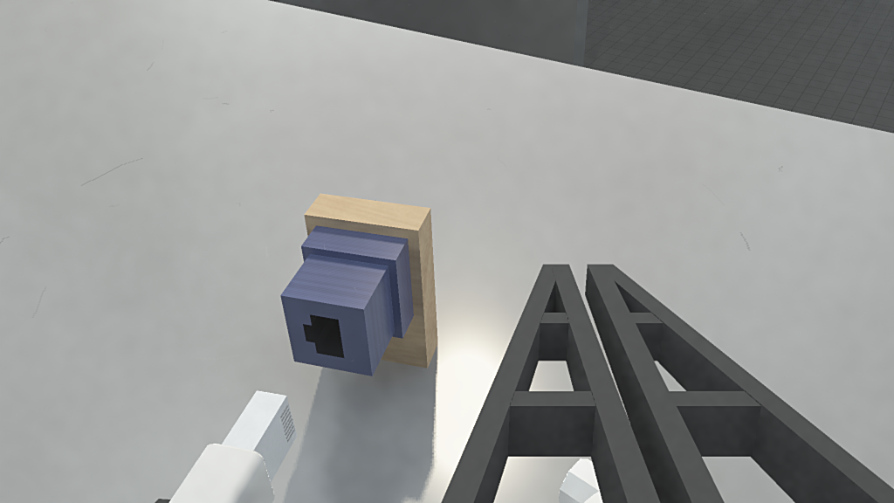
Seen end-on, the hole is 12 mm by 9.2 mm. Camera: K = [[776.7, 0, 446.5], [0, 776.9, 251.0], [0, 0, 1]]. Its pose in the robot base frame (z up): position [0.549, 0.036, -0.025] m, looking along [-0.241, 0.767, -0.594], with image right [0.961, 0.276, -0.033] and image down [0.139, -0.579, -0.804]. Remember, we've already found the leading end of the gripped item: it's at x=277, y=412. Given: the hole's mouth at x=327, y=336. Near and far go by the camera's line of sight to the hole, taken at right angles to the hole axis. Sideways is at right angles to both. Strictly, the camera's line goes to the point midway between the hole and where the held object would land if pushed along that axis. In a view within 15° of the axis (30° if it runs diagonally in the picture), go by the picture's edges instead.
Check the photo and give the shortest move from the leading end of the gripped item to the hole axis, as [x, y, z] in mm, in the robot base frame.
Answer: [0.0, 0.0, -1.5]

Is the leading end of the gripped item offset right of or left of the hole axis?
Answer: left

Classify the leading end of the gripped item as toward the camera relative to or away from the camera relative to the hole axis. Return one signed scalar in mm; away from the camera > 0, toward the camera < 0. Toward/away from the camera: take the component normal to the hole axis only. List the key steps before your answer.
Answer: Tip at x=277, y=412, hole at x=327, y=336
Gap along the axis ≈ 25.0 mm
Pushed straight in, it lands at x=326, y=331
Its miss has a component of 3.9 px toward the camera
Scale that way ≈ 2.89 px/mm
Offset = 3.9 / 2.89 = 1.3 mm
Final answer: -1.3

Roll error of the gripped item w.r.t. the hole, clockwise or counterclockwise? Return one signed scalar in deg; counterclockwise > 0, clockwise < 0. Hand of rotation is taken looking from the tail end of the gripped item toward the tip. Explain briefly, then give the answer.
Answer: Across its tip, its midline runs from x=258, y=409 to x=297, y=416
Matched to the hole, that would run from x=258, y=408 to x=297, y=416
So it's rolled about 2° counterclockwise
Final answer: 2

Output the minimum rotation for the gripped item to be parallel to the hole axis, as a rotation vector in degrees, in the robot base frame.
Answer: [1, 0, 0]

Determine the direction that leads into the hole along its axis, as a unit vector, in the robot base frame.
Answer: [0.00, 1.00, 0.00]

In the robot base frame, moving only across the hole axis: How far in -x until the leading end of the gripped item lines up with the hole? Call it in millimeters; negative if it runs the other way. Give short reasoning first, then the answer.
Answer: Move right ≈ 0.8 mm, along [0.87, 0.00, -0.49]
Move away from the camera ≈ 1.3 mm, along [-0.49, 0.00, -0.87]
x: 0.8 × 0.87 + 1.3 × -0.49 = 0.1 mm
Final answer: -0.1
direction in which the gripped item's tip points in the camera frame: [0.27, -0.57, 0.78]
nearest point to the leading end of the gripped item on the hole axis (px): x=279, y=417
